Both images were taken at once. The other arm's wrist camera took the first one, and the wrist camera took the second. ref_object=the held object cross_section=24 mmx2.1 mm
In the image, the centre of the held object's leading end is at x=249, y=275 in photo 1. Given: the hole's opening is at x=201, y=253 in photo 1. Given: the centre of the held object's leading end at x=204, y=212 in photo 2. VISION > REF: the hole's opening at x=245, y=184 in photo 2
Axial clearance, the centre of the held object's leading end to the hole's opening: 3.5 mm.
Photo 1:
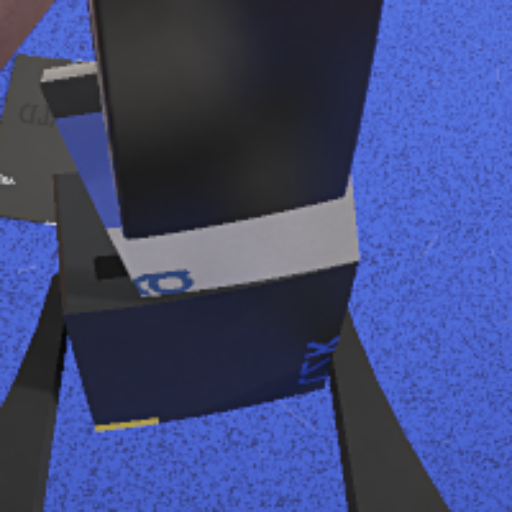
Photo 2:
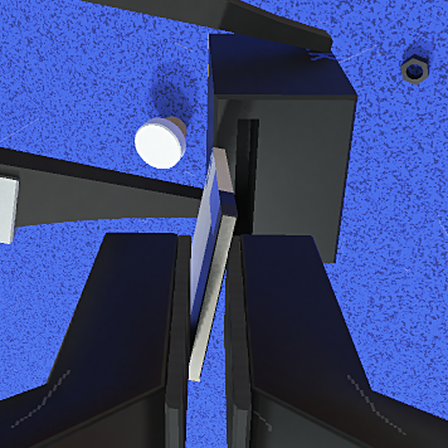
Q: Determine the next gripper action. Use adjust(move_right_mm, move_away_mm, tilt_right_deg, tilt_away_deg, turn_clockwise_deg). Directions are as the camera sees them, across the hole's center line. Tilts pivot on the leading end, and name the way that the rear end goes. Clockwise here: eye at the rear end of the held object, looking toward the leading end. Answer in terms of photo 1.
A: adjust(-5.5, 6.0, 12, 3, -11)
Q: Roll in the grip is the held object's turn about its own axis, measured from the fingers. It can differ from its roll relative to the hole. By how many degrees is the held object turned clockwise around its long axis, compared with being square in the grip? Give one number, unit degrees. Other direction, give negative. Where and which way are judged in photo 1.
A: 11
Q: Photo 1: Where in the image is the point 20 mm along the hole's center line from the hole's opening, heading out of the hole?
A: x=201, y=129
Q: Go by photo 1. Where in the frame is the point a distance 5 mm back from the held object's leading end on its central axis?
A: x=241, y=250
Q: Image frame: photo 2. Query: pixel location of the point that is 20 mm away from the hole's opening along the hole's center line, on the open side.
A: x=255, y=252
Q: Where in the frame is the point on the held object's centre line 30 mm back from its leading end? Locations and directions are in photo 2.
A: x=209, y=293
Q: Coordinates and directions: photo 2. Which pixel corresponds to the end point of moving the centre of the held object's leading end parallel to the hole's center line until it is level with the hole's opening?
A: x=204, y=202
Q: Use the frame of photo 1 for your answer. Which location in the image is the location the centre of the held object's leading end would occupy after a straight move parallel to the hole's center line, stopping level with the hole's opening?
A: x=247, y=293
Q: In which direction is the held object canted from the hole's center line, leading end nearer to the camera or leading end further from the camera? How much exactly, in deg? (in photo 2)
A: further, 12°
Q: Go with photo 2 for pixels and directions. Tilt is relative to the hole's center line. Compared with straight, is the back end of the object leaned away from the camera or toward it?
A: Toward the camera
